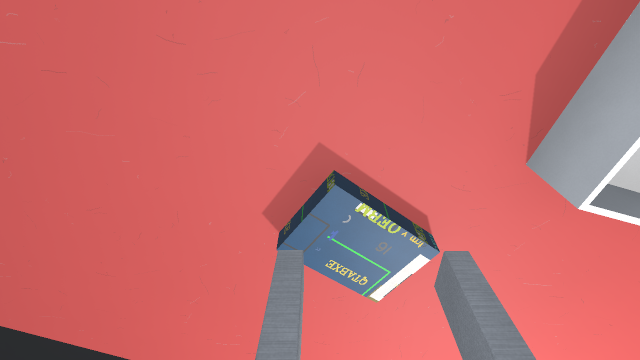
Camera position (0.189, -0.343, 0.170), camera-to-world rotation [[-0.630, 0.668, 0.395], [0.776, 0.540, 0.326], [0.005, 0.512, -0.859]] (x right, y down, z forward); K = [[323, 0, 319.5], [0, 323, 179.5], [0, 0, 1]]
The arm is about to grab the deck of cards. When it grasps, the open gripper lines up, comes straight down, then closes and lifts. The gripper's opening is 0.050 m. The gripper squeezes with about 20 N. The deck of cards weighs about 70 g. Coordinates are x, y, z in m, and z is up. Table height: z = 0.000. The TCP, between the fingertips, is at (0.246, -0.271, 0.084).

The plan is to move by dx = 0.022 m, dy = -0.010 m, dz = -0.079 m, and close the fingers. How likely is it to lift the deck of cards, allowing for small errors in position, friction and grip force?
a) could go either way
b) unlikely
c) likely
b
